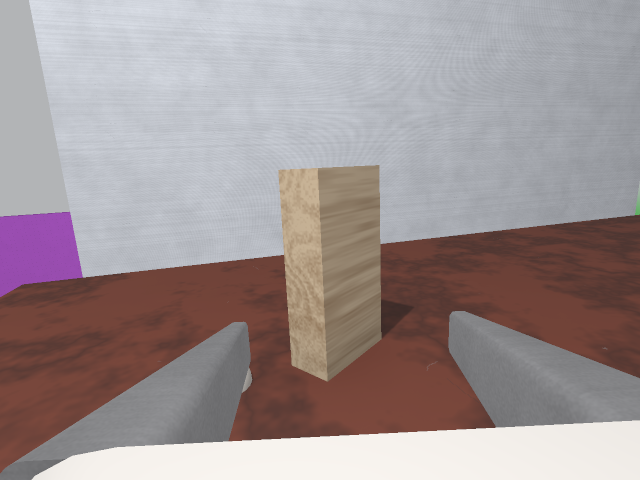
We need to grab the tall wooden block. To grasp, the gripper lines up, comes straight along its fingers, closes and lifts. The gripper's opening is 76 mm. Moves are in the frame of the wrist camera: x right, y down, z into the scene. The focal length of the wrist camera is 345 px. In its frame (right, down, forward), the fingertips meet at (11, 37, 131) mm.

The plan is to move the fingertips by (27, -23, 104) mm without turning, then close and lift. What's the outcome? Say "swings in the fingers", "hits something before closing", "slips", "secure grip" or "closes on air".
hits something before closing

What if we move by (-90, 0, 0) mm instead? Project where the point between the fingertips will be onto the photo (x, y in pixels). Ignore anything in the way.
(111, 336)
